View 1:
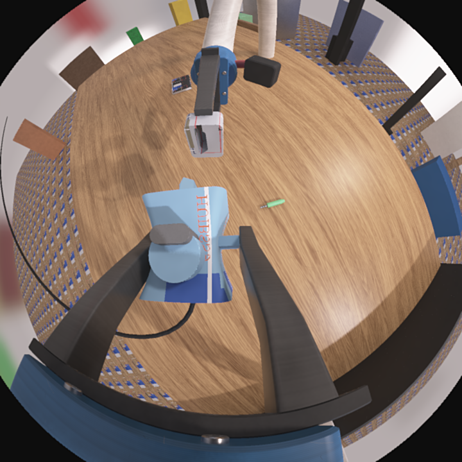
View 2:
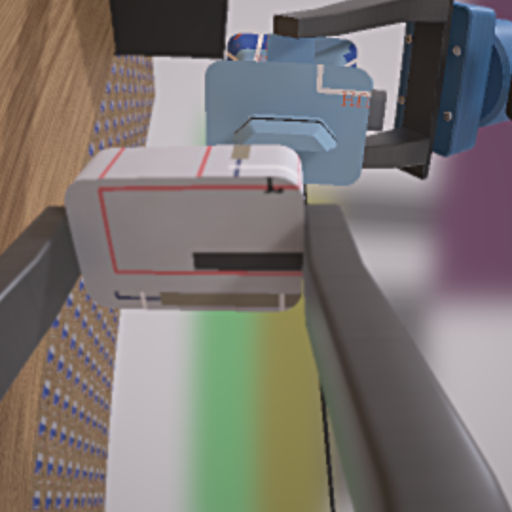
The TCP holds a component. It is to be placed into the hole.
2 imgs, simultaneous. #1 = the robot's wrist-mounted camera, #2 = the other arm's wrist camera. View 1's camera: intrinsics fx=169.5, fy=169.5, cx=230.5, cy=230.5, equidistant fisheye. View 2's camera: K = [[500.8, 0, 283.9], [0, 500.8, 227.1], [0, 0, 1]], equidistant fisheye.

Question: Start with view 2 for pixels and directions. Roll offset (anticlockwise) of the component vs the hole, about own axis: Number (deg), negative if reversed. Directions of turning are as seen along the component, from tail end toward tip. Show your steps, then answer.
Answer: Across its tip, its midline runs from (241,139) to (326,144)
Matched to the hole, that would run from (241,141) to (326,142)
So it's rolled about 3° anticlockwise
=> +3
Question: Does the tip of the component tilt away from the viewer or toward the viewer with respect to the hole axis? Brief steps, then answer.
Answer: Tip at (283,141)
50 mm back along its center line: (289,96)
If it were straight, that would be at (284,101)
The difference has a component of 5.7 px toward the viewer
At about 2.28 px/mm, that's 5.7 / 2.28 = 2.5 mm
Its tail end leans asin(2.5 / 50) = 3° that way, so its tip points away from the viewer
=> Away
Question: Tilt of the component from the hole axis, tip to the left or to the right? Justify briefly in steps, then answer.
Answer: Tip at (283,141)
50 mm back along its center line: (289,96)
If it were straight, that would be at (284,101)
The difference has a component of 4.0 px to the right
At about 2.38 px/mm, that's 4.0 / 2.38 = 1.7 mm
Its tail end leans asin(1.7 / 50) = 2° that way, so its tip points to the left
=> Left
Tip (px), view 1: (192,187)
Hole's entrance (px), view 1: (201,142)
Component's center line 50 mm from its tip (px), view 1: (192,263)
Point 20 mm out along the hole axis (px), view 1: (200,159)
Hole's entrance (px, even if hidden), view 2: (203,222)
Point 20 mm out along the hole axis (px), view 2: (214,185)
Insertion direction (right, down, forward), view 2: [0.00, 0.50, -0.87]
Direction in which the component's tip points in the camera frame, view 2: [-0.04, 0.54, -0.84]
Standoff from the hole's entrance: 54.4 mm
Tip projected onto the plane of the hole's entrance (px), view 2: (283,222)
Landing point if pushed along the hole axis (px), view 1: (198,128)
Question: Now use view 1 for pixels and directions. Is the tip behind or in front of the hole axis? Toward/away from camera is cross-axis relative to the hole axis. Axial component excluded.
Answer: In front
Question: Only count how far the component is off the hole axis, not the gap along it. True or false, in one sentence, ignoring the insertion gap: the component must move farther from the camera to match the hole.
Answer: True, it must move farther from the camera.
